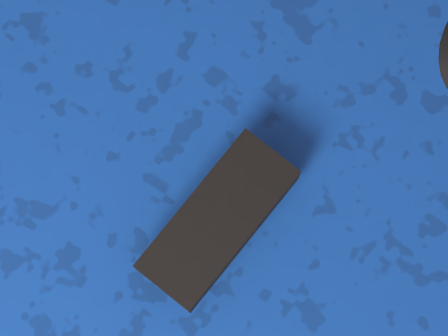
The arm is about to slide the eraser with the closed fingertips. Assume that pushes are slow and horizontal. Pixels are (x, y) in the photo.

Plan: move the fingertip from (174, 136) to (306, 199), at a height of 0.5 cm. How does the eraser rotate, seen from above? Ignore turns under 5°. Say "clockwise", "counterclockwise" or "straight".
clockwise
